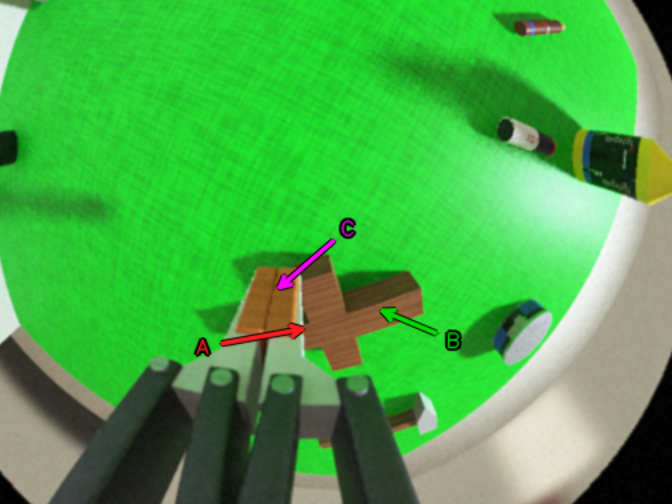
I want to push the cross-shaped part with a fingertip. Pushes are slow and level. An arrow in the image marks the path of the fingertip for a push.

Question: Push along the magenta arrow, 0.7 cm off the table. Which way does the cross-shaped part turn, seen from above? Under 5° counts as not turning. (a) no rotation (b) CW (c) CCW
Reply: c
